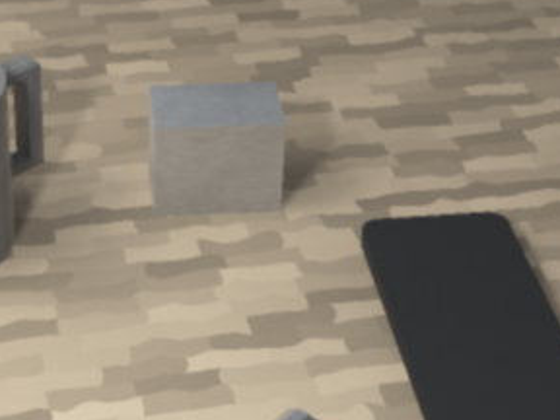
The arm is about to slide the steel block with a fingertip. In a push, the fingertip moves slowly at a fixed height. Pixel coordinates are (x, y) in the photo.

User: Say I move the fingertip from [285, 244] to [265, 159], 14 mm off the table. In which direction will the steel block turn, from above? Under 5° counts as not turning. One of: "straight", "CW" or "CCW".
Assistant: CCW
